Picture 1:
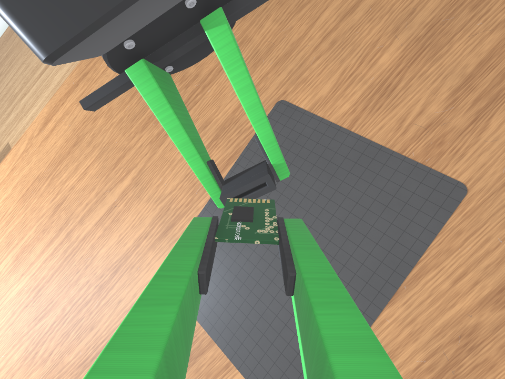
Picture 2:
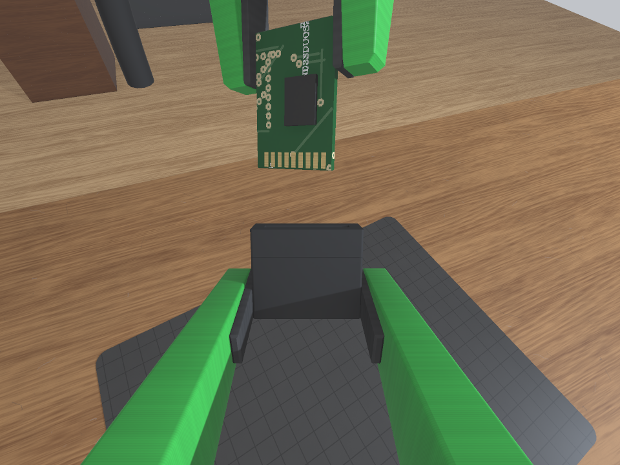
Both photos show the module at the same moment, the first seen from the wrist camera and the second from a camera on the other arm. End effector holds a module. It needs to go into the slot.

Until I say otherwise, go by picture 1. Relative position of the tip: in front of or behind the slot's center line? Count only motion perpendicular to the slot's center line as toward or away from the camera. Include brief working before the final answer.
Picture 1: tip at [250, 200], slot at [247, 193]
Picture 2: tip at [293, 169], slot at [306, 226]
Let g be the gap along the axis, d the offset away from picture 1's camera, and s the offset to the right in picture 1
s ≈ 1.6 mm
In picture 1 it looks 2.9 mm out along the axis: 0.42 g + 0.91 d - 0.01 s = 2.9
In picture 2 it looks 14.0 mm out along the axis: 0.98 g + 0.16 d + 0.09 s = 14.0
Solving: g = 14.7 mm, d = -3.6 mm
=> in front

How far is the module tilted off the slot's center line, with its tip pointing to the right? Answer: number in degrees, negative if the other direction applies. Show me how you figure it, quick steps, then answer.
Tip at [250, 200]
30 mm back along its center line: [246, 239]
If it were straight, that would be at [250, 241]
The difference has a component of 3.2 px to the left
At about 3.05 px/mm, that's 3.2 / 3.05 = 1.0 mm
Its rear end leans asin(1.0 / 30) = 2° that way, so its tip points to the right
=> 2

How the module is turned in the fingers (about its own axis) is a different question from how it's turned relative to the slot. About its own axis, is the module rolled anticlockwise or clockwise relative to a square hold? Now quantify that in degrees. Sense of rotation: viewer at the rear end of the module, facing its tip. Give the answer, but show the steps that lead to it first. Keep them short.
Across its tip, its midline runs from [227, 199] to [274, 201]
Square in the fingers, that would run from [227, 199] to [274, 201]
So it's rolled about 0°
=> 0°

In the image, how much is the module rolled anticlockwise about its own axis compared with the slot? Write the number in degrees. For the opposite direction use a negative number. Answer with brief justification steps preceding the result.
Across its tip, its midline runs from [227, 199] to [274, 201]
Matched to the slot, that would run from [230, 209] to [272, 190]
So it's rolled about 29° clockwise
=> -29
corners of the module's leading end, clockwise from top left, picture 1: [227, 197], [274, 199], [274, 202], [227, 200]
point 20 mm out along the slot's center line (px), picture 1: [246, 213]
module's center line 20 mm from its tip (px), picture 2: [294, 80]
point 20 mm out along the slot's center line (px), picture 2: [306, 147]
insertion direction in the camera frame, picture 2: [0.00, 0.98, 0.19]
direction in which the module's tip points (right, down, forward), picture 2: [-0.02, 0.97, 0.22]
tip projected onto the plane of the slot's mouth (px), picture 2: [294, 228]
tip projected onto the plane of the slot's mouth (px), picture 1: [251, 187]

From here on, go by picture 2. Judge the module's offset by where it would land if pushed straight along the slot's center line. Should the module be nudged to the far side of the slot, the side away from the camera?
Yes

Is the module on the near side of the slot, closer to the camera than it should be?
Yes
